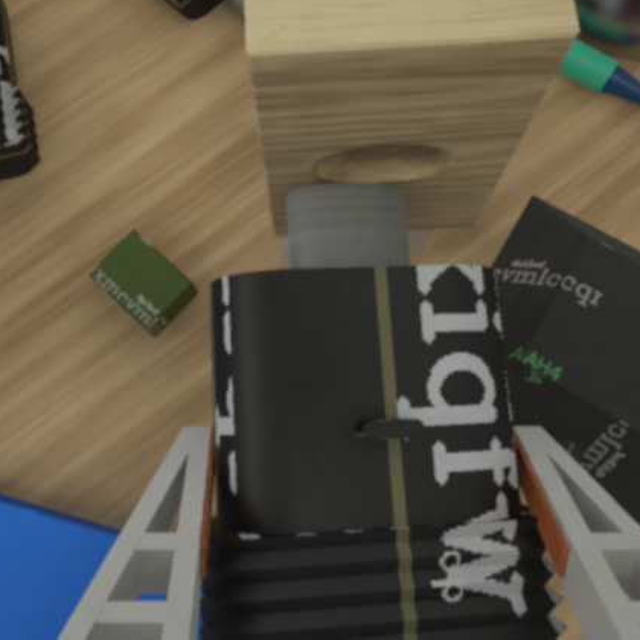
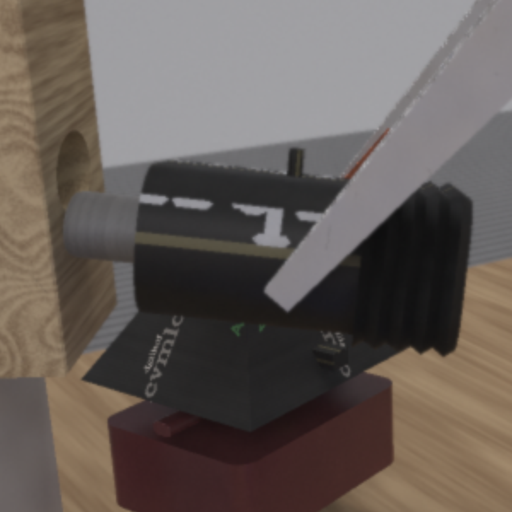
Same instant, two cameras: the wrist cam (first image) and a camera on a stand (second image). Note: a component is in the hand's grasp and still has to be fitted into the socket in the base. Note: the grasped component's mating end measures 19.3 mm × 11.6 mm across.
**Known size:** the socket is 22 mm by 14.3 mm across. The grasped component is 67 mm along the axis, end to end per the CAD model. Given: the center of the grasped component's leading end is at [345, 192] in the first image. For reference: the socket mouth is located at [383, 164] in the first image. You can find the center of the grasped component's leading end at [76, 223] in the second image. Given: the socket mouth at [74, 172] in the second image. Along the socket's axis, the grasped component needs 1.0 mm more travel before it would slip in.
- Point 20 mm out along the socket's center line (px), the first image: [395, 291]
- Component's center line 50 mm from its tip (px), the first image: [368, 517]
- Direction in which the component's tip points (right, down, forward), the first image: [-0.05, -0.98, 0.22]
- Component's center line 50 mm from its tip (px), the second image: [361, 254]
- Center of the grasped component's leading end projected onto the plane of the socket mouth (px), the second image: [71, 223]
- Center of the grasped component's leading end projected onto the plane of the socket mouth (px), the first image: [344, 186]
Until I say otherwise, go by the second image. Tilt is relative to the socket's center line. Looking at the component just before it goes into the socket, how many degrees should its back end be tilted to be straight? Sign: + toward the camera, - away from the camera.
+2°
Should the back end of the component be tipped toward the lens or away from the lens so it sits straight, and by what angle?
Toward the lens, 2°
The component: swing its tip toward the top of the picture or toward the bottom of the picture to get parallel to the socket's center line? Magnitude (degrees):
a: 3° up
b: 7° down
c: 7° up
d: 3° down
b
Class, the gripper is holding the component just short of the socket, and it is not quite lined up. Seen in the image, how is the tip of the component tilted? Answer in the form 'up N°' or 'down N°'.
up 7°
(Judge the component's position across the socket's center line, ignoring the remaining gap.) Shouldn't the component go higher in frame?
Yes
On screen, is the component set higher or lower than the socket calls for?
lower
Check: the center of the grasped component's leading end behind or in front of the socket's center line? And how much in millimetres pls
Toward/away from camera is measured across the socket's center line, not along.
In front, 3.7 mm
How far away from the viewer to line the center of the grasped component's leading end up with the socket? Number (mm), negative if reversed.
3.7
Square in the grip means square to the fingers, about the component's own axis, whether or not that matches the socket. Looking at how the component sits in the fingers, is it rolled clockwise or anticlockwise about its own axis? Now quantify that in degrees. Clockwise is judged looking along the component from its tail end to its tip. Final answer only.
Clockwise, 7°
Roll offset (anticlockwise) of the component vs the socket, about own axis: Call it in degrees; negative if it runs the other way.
-11
